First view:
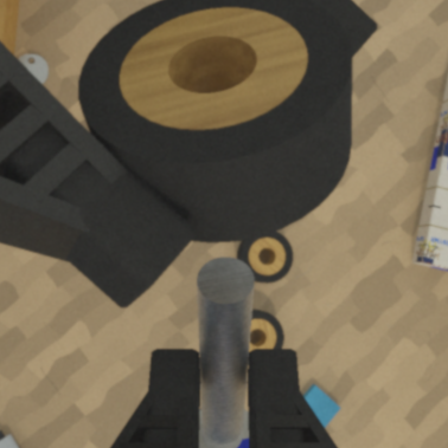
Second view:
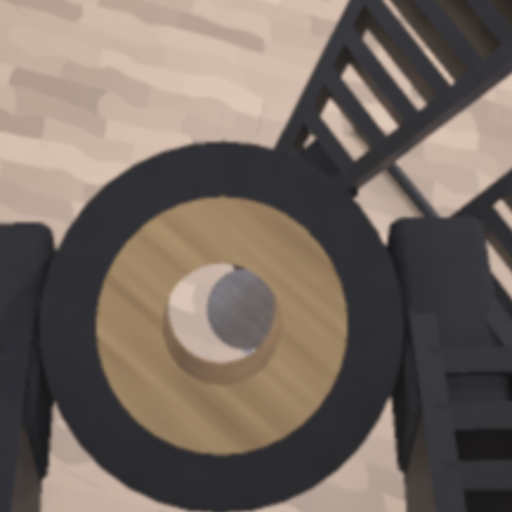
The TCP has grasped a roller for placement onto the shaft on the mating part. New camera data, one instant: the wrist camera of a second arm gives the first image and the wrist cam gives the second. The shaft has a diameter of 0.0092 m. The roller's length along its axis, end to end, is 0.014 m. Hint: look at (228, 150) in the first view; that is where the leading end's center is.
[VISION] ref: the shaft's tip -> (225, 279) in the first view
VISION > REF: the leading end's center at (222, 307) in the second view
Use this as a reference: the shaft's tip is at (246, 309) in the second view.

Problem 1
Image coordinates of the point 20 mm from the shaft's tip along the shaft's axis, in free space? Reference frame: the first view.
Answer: (227, 196)
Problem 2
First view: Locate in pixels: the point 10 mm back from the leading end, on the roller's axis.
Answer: (217, 89)
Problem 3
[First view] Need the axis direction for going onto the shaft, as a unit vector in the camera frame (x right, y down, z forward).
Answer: [-0.01, 0.64, 0.77]
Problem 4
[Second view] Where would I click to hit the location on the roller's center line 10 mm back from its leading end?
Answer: (222, 319)
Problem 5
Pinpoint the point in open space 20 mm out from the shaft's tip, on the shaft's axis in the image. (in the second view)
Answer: (230, 307)
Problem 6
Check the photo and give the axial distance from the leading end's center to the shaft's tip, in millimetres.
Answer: 28.8 mm
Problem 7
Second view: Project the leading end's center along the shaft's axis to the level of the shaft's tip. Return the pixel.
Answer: (245, 309)
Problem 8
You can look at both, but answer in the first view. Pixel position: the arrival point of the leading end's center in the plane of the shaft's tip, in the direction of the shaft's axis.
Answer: (225, 279)
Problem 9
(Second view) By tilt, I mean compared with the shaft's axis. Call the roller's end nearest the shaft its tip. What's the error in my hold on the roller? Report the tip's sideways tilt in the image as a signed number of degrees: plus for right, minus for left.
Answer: -6°
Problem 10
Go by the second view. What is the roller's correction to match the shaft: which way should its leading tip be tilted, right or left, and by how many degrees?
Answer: Right, 6 degrees
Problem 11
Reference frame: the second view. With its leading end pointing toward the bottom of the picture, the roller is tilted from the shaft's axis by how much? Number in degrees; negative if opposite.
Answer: -6
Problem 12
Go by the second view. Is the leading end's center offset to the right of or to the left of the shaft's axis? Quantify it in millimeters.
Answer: 0.0 mm
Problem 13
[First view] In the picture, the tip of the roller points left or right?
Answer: right
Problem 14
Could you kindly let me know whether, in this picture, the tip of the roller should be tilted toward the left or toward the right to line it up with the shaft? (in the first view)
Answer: The tip should be tilted toward the left.
